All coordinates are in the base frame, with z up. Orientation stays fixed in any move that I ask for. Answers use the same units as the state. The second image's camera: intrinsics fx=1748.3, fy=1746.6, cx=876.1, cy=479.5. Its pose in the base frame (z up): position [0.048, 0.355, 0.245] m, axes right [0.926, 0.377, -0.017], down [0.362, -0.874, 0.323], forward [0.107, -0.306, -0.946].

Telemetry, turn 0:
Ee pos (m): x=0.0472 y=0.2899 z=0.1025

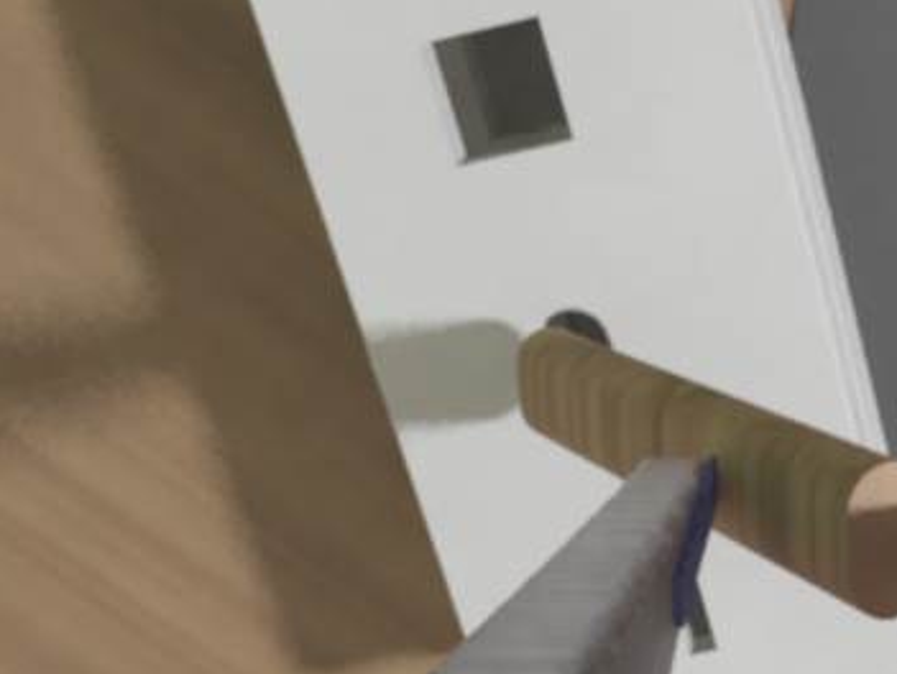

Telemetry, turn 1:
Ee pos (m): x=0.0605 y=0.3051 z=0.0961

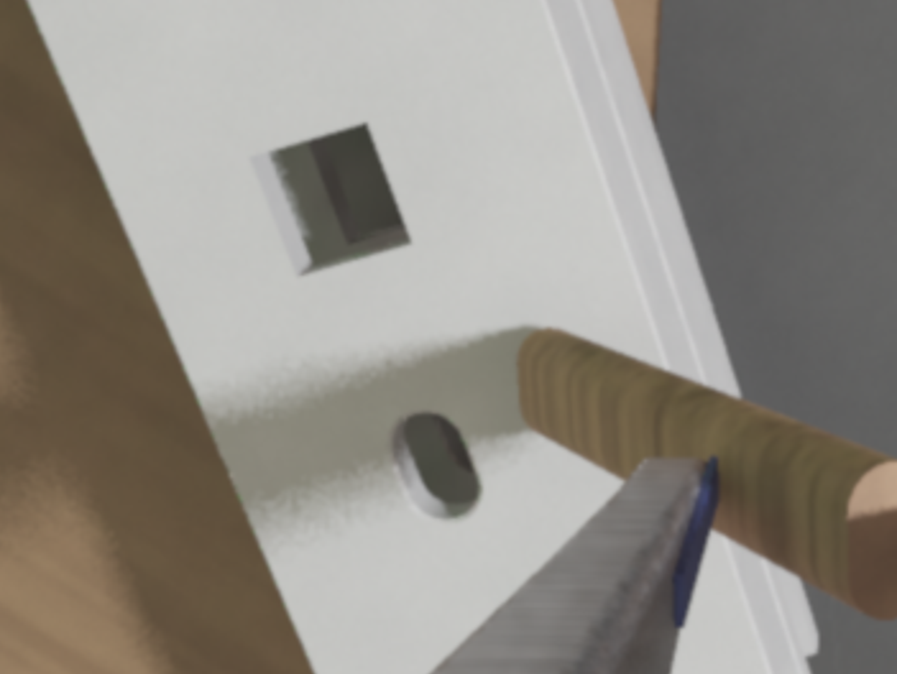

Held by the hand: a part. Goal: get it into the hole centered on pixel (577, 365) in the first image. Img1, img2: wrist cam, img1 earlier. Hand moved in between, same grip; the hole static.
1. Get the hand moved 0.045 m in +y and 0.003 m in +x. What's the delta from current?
x=0.0030 y=0.0450 z=0.0000
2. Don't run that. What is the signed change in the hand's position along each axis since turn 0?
x=0.0133 y=0.0152 z=-0.0064
